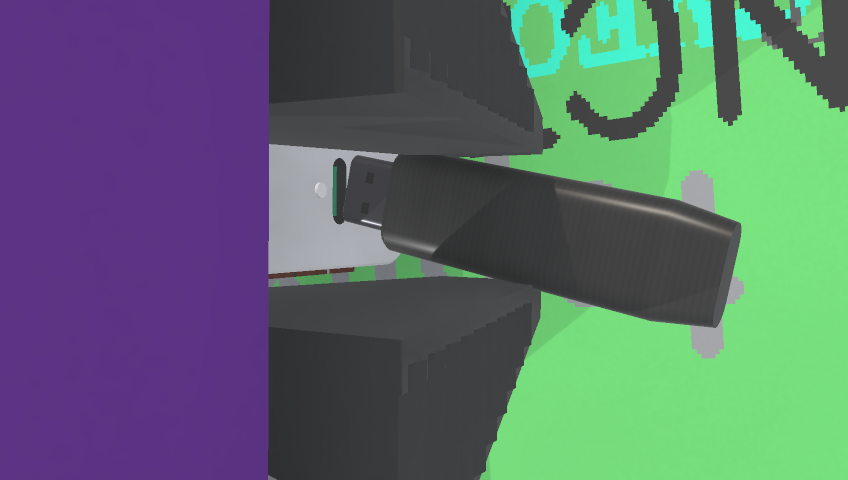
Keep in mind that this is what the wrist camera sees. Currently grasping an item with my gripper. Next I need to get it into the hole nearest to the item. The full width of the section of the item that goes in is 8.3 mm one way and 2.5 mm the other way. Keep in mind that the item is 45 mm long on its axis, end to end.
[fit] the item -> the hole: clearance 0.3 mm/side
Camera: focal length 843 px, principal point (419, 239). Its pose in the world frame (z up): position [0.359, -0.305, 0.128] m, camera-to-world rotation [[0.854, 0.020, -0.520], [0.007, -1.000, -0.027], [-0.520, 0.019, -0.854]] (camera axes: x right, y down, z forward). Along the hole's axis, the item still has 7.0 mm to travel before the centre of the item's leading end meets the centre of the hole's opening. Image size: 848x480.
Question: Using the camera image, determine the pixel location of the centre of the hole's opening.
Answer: (339, 191)
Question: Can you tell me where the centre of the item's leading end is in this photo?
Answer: (351, 188)
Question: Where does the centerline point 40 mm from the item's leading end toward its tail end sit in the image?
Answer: (673, 263)
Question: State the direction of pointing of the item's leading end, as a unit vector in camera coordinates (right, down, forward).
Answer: [-0.83, -0.21, 0.51]
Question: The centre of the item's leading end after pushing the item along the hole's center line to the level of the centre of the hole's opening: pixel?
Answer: (306, 188)
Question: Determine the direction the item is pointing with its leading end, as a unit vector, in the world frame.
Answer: [-0.98, 0.19, -0.01]
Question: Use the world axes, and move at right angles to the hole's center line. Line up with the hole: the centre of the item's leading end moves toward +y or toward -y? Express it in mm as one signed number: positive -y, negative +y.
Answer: 0.1
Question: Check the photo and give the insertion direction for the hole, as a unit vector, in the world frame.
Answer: [-1.00, 0.00, 0.00]
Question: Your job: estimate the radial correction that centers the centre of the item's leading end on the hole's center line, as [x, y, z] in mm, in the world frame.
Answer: [0.0, -0.1, -7.0]
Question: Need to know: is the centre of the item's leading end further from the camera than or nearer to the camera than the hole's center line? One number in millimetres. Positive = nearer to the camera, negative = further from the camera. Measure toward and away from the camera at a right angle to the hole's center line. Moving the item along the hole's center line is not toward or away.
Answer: 7.0
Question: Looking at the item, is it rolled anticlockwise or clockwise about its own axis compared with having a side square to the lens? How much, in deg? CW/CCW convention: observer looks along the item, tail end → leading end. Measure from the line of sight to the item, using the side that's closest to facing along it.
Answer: anticlockwise, 6°
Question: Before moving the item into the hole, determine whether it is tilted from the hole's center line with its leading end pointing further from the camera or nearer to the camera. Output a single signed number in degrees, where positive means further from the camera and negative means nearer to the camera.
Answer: 1
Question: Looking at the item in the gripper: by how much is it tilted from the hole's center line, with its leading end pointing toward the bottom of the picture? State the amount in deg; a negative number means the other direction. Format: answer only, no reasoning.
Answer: -11
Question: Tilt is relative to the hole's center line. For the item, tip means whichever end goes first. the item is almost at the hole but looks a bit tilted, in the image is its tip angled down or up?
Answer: its tip is angled up.
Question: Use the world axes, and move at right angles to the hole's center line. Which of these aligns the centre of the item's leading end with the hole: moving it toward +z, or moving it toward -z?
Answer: -z
